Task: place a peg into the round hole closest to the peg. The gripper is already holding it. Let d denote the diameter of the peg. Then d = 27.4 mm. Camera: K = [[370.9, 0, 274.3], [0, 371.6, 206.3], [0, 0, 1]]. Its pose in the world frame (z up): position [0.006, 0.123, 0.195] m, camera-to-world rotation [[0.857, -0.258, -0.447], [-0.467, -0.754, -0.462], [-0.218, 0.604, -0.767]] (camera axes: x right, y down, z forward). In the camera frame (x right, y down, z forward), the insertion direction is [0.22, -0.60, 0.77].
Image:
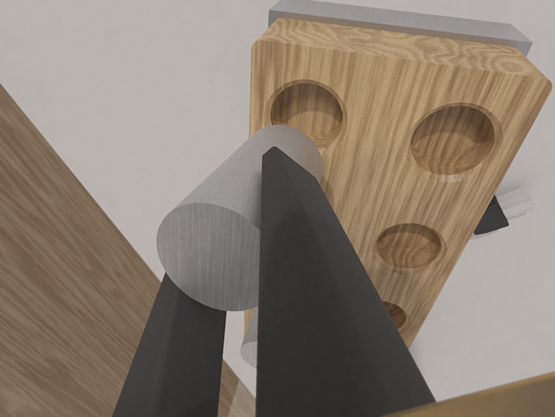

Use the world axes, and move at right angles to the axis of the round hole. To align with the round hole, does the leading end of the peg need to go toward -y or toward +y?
+y
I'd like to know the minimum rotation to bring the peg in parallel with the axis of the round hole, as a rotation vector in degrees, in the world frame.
[9, -1, 0]
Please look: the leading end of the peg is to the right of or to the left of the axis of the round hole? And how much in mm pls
2 mm left
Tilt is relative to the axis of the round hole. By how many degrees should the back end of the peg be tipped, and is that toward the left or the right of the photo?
6°, toward the right.
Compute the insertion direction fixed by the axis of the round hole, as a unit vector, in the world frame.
[0.00, 0.00, -1.00]
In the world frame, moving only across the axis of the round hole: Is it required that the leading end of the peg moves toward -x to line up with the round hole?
no
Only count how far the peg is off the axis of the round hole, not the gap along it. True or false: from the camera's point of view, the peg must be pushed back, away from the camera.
False
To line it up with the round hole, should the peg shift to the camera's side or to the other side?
the camera's side
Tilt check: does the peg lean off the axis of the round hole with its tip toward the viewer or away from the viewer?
away
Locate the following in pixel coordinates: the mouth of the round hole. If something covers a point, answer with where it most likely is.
(305, 121)
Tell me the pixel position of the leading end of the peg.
(281, 165)
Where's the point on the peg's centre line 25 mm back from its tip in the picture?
(257, 200)
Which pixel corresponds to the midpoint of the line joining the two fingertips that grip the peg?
(246, 200)
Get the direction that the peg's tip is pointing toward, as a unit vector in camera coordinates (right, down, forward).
[0.28, -0.47, 0.84]
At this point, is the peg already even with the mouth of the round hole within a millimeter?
no
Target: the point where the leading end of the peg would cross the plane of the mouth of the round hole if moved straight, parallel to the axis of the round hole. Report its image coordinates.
(295, 129)
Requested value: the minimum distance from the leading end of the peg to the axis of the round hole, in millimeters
5
